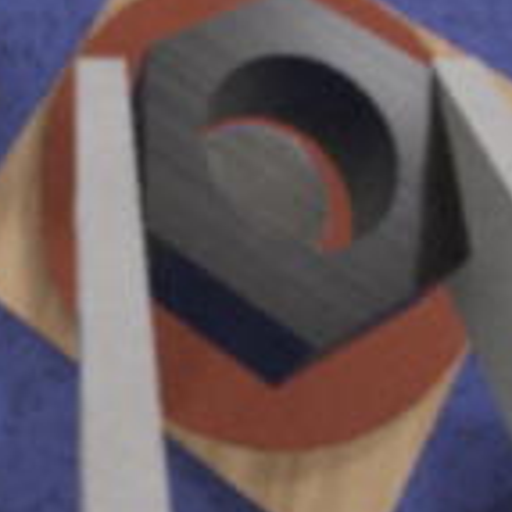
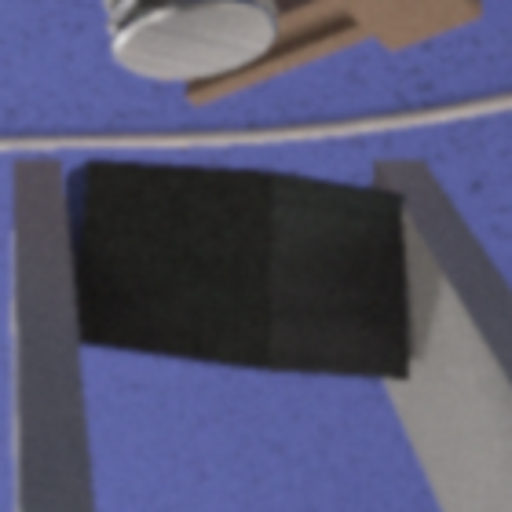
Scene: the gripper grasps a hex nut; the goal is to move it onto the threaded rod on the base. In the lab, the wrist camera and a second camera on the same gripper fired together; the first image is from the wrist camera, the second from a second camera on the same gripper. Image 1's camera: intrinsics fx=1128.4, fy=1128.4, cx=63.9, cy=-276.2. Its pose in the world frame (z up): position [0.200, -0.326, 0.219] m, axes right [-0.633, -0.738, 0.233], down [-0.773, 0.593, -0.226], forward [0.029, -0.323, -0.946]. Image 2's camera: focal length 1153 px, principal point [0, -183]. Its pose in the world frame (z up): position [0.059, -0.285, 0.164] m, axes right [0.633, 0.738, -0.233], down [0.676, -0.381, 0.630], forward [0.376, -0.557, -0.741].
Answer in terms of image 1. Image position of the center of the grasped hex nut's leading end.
[262, 204]

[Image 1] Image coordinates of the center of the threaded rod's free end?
[251, 203]

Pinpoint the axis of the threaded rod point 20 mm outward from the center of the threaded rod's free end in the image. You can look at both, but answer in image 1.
[264, 194]

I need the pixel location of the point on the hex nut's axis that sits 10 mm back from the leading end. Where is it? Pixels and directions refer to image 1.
[284, 171]

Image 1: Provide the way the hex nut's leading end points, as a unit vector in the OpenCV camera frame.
[-0.10, 0.67, 0.74]

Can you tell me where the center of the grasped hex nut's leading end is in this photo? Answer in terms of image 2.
[224, 181]

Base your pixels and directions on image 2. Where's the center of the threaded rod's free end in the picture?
[195, 45]

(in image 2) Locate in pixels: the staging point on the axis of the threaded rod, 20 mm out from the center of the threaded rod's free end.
[230, 217]

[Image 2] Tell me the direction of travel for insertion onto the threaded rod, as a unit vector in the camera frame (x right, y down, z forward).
[-0.08, -0.79, 0.60]

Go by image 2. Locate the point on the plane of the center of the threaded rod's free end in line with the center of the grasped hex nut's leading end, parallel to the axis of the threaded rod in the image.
[196, 41]

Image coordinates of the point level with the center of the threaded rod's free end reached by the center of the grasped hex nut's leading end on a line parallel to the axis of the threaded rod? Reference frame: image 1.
[252, 211]

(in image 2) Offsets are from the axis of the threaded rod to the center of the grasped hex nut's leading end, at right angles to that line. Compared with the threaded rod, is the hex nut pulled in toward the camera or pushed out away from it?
Pulled in

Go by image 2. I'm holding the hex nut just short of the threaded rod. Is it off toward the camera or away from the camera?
It's off toward the camera.

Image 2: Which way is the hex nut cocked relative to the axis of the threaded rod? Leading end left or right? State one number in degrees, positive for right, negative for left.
13

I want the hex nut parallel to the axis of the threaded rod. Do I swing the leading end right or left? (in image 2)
Left

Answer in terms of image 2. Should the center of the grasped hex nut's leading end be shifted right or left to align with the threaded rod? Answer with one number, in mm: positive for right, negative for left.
0

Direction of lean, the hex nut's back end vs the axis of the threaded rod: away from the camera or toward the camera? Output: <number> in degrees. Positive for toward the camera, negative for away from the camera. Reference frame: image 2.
-14

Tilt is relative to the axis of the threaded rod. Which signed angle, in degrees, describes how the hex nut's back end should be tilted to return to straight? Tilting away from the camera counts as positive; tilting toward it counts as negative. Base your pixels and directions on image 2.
-14°

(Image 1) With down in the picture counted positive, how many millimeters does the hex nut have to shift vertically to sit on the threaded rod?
-1 mm

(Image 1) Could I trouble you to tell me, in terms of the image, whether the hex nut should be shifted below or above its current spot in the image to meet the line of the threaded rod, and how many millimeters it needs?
Above, 1 mm
